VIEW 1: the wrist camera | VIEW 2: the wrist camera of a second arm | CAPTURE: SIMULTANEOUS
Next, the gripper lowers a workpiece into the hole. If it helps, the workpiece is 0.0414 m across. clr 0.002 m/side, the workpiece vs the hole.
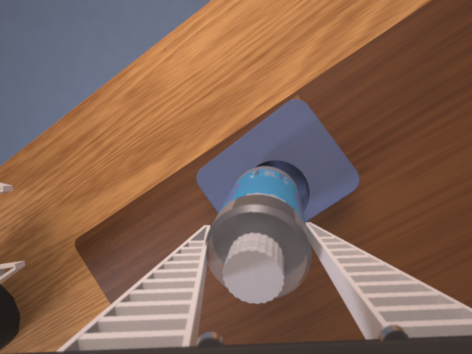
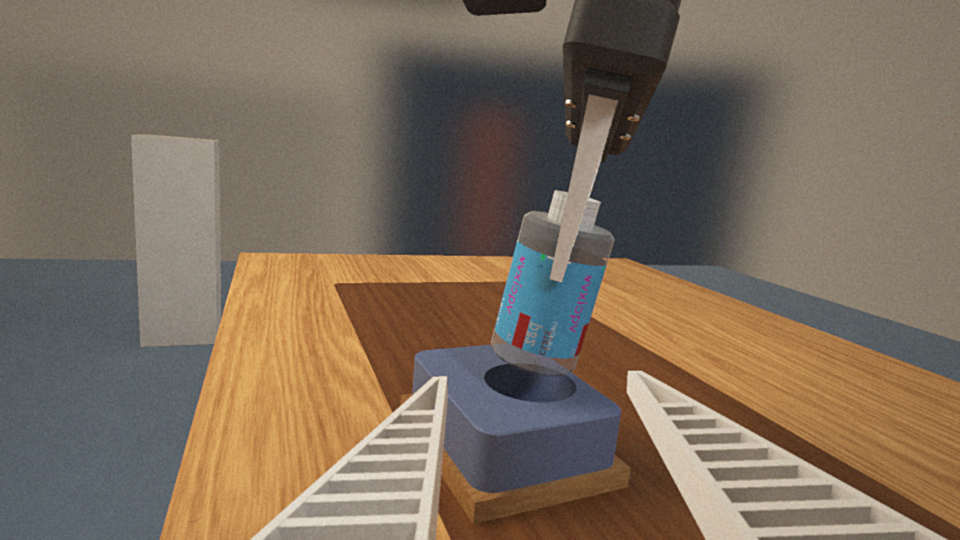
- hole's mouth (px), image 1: [275, 193]
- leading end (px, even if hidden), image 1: [265, 197]
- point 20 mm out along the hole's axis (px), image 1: [274, 199]
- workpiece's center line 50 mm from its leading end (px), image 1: [259, 236]
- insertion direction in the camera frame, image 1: [0.17, -0.11, 0.98]
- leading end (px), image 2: [532, 357]
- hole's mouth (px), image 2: [530, 381]
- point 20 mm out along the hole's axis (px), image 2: [534, 342]
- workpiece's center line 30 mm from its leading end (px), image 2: [548, 298]
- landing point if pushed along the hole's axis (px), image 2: [528, 386]
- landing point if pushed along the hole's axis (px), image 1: [266, 193]
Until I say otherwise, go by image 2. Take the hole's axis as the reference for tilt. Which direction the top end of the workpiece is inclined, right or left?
It is inclined to the right.
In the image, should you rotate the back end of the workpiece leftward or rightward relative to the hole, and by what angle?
Leftward, 9°
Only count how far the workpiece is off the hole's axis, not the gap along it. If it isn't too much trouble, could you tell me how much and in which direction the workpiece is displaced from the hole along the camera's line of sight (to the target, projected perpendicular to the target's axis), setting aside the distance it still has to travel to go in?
6 mm toward the camera
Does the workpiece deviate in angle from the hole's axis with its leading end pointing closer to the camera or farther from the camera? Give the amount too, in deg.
farther, 1 degree
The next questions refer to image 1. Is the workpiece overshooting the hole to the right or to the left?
left
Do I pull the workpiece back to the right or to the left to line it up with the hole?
right
